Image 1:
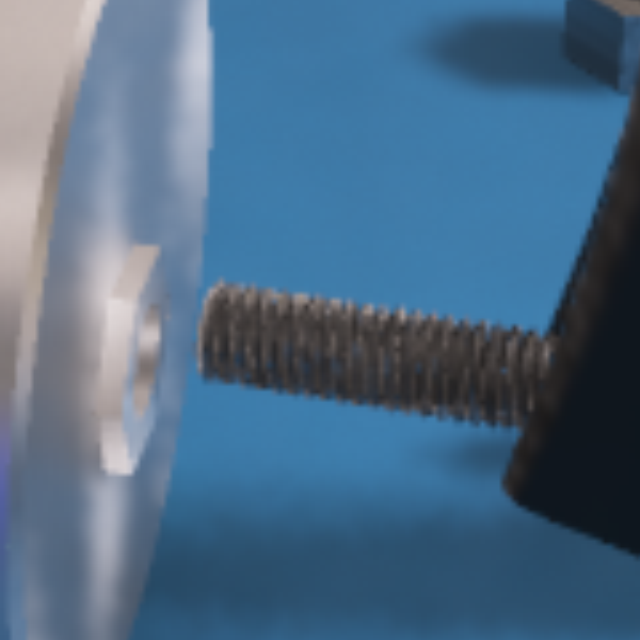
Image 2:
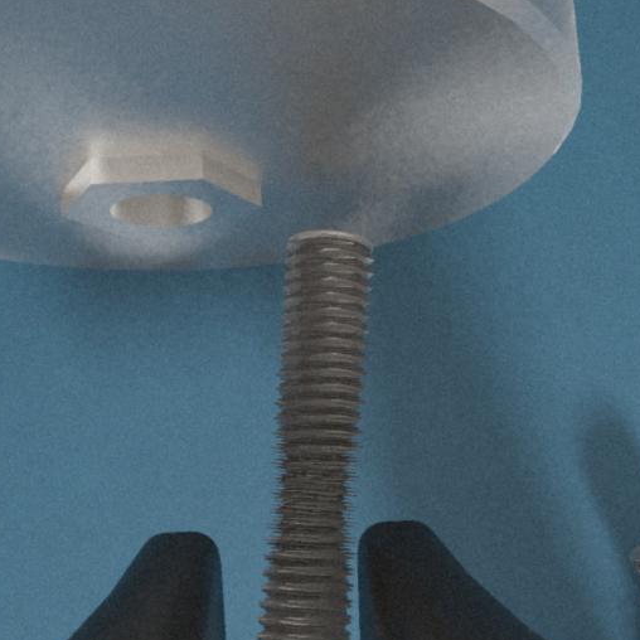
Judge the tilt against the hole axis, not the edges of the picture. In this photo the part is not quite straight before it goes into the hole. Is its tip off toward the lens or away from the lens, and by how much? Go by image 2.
Away from the lens, 2°
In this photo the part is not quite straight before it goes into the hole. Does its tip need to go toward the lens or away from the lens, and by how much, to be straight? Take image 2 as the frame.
Toward the lens, 2°
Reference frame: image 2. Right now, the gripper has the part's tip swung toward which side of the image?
Right
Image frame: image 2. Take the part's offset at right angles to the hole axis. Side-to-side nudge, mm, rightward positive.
-14 mm
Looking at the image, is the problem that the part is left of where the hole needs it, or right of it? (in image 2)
It's right of it.
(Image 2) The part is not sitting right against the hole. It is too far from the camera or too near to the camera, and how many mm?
Too far from the camera, by 5 mm.
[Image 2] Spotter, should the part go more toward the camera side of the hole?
Yes
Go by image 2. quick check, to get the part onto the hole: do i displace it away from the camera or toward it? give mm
toward the camera, 5 mm
